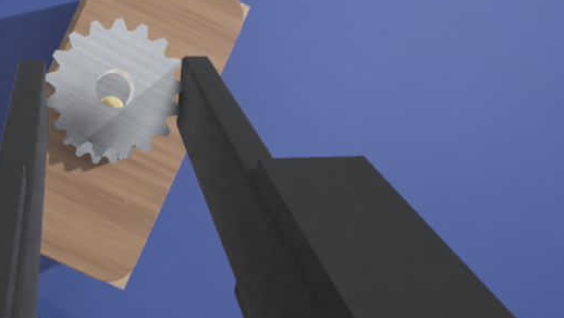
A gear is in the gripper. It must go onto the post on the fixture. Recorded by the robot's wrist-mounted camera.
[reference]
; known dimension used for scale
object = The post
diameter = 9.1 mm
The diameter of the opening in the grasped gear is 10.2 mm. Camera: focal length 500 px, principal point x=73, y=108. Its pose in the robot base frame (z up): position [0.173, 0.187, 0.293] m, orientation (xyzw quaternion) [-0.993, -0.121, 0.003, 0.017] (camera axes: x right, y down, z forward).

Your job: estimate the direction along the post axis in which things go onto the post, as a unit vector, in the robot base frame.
[0.00, 0.00, -1.00]
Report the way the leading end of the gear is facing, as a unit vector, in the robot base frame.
[0.00, 0.00, -1.00]
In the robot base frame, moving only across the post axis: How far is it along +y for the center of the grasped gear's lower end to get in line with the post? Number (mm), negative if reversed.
-4.9
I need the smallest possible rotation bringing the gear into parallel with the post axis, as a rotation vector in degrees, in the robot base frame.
[0, 0, 0]
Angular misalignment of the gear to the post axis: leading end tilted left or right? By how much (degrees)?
0 degrees
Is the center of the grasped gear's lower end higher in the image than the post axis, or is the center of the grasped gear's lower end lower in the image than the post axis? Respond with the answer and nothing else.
Higher
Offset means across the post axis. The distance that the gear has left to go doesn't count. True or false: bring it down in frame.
True
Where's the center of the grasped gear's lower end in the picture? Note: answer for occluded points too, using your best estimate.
x=112, y=90
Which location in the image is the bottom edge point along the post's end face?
x=110, y=122
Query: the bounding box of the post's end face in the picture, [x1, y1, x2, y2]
[98, 98, 122, 122]
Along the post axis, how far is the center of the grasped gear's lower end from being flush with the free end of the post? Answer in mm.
Unclear when looking along the axis: about 5 to 22 mm. A look from the side would settle it.
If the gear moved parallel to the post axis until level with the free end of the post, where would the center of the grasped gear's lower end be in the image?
x=108, y=94
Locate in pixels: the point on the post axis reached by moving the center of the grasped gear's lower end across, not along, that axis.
x=113, y=108
